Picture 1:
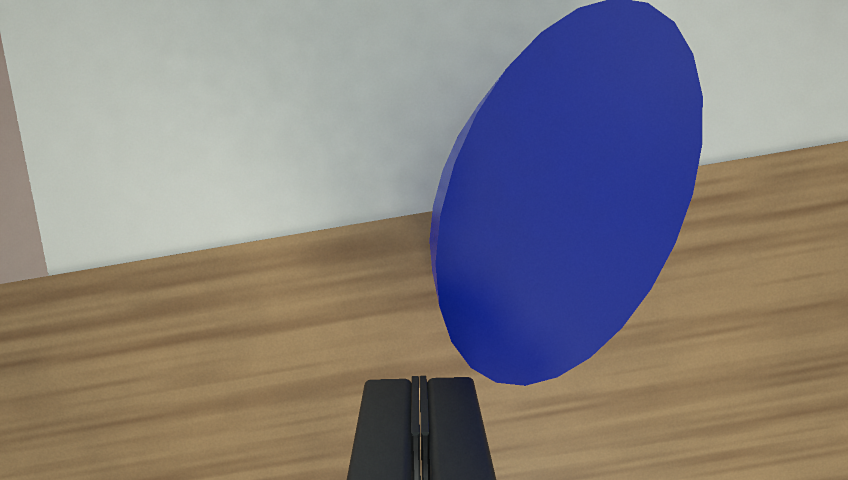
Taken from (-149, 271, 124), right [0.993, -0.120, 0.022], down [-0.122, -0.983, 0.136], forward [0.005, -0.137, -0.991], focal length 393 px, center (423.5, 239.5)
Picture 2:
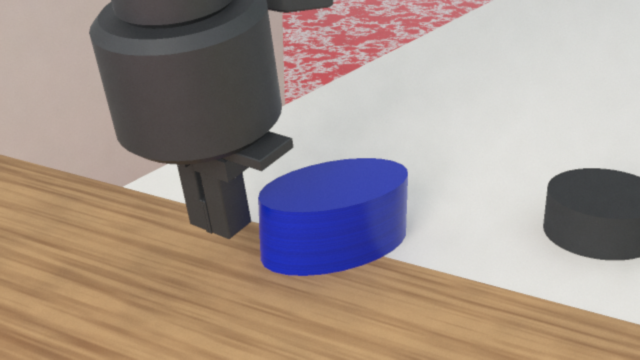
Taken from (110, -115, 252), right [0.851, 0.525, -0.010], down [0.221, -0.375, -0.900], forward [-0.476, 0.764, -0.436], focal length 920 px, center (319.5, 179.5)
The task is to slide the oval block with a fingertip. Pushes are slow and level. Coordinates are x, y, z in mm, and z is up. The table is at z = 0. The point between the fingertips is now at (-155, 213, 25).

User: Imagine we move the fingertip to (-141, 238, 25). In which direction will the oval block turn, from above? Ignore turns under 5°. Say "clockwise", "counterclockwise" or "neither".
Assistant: neither

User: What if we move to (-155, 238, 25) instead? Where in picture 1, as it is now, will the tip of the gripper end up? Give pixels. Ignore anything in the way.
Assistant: (407, 313)

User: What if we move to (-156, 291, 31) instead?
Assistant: (372, 101)
